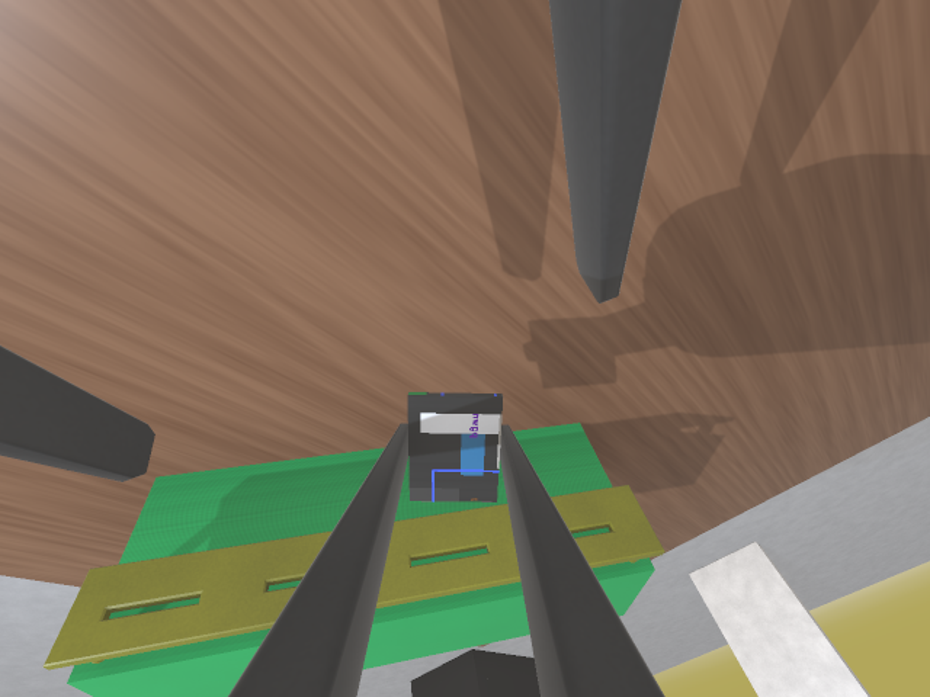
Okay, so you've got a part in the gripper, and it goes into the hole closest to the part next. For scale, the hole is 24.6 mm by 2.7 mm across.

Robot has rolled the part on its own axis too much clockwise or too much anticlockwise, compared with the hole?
clockwise
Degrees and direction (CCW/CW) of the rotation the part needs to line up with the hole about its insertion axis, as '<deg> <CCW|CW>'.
10 CCW
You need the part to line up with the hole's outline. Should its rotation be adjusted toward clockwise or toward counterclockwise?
It should be adjusted toward counterclockwise.
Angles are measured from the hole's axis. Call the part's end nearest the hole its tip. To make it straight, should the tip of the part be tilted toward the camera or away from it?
The tip should be tilted 20° away from the camera.
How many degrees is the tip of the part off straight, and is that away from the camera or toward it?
20°, toward the camera
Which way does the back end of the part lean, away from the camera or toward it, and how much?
Away from the camera, 20 degrees.
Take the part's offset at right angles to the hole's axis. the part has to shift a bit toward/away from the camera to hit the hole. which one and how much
toward, 1.8 mm
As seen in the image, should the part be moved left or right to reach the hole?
Left
